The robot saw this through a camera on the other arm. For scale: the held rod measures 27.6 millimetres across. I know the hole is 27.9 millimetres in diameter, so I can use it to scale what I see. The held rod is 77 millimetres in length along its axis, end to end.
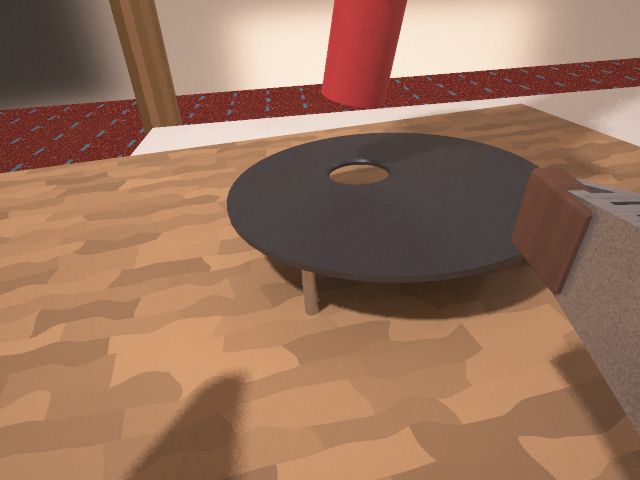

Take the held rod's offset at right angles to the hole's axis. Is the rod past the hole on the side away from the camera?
Yes
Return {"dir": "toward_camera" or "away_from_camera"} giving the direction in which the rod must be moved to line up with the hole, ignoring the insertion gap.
{"dir": "toward_camera"}
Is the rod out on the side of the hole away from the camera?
Yes
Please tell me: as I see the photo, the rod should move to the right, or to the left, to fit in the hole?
To the right
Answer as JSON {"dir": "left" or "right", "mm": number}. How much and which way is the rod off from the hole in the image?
{"dir": "left", "mm": 2}
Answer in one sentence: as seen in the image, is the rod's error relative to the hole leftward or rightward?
Its error is leftward.
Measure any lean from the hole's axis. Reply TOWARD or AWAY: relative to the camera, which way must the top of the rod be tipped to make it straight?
AWAY
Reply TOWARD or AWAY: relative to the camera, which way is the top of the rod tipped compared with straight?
TOWARD
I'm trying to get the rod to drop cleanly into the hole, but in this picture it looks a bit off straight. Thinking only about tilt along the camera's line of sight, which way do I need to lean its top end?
Away from the camera
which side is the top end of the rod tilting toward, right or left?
right
